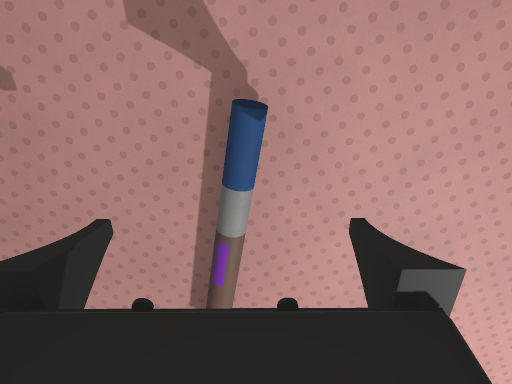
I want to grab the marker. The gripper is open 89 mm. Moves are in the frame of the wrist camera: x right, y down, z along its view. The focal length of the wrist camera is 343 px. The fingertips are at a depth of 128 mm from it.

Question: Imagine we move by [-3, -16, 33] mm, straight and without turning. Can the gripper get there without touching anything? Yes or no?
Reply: Yes

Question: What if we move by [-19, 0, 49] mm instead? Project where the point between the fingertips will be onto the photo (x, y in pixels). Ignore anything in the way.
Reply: [200, 216]

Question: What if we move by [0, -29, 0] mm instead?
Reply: [230, 146]
